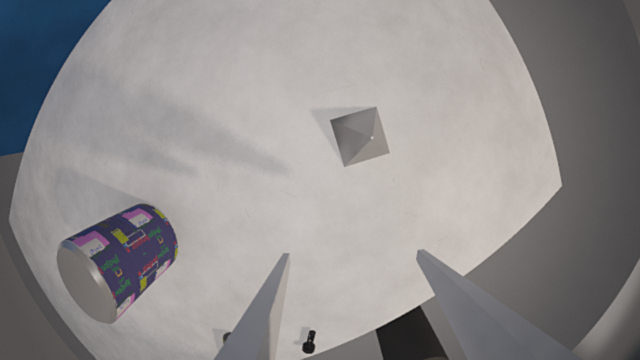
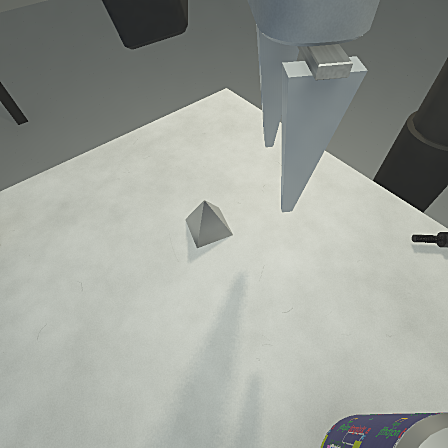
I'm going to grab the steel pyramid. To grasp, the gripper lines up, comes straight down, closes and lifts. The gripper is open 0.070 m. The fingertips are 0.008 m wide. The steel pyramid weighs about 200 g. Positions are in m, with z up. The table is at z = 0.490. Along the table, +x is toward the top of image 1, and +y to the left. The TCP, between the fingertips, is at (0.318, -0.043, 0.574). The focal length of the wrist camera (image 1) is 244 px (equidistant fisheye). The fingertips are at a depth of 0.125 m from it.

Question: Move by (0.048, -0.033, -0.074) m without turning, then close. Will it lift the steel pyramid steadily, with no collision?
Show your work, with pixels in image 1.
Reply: Open fingertips: (341, 154) and (424, 156)
Their height above the table: 0.011 m
Way in: clear.
The fingers overlap it by 0.015 m from their tips.
They meet a corner or a slope.
That's too steep for friction to hold.
Answer: No.

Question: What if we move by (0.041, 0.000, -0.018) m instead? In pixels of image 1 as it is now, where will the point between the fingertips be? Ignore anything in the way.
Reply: (354, 176)

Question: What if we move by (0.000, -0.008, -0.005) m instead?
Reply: (369, 253)

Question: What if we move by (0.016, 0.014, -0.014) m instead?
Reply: (328, 221)

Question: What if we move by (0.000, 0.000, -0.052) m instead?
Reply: (345, 223)

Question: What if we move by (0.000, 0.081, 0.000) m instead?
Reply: (210, 253)

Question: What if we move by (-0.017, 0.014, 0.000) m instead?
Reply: (328, 283)

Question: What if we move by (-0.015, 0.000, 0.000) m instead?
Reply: (354, 280)

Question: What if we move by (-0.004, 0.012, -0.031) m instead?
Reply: (330, 241)
